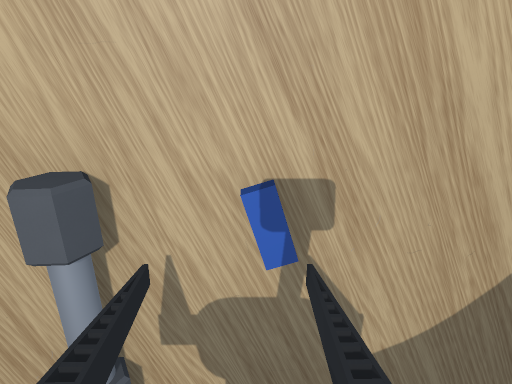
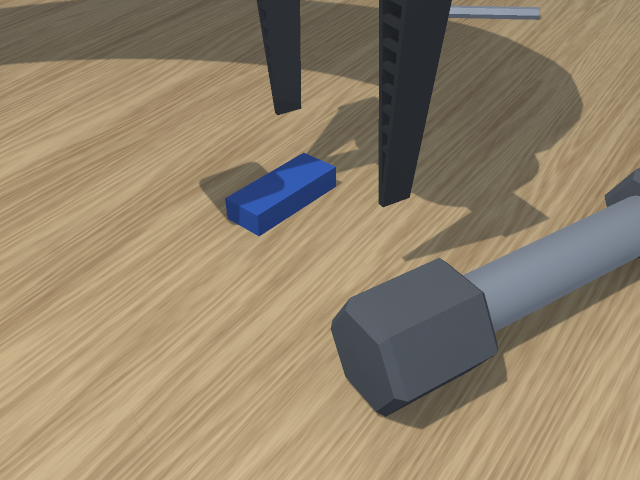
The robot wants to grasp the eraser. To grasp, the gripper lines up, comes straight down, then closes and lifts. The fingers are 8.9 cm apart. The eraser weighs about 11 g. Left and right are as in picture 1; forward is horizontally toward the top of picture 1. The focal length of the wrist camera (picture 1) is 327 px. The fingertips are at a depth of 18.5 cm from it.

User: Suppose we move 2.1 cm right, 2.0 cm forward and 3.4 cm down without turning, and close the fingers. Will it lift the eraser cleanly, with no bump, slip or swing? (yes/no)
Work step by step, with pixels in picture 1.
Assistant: Open fingertips: [193, 216] and [330, 217]
Their height above the table: 0.3 cm
Way in: clear.
The fingers overlap it by 0.9 cm from their tips.
Width at the pads: 2.6 cm
Once gripped, the pads press on it head-on.
Weight: about 11 g
Center of mass: [269, 225], 0.5 cm horizontally from the middle of where it's gripped
The pads can hold that.
Answer: yes
